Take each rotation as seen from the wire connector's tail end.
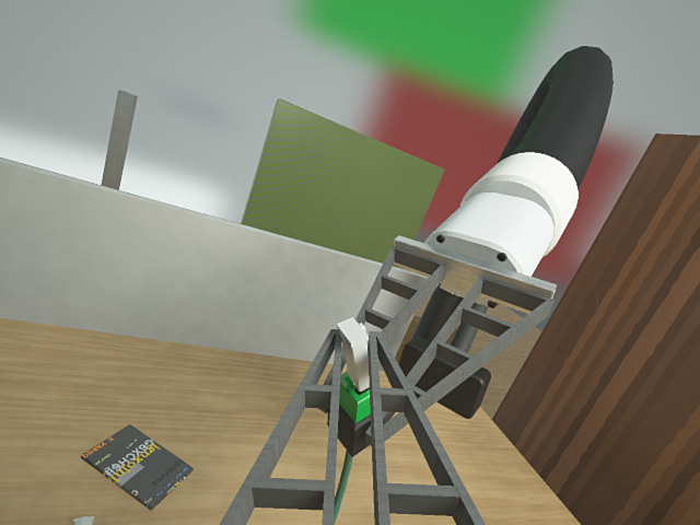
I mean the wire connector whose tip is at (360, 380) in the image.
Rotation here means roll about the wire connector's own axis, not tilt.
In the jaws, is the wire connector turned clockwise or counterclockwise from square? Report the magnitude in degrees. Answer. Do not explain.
Counterclockwise, 28 degrees
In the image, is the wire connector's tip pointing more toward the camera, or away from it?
Away
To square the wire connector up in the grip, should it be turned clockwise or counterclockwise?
Clockwise
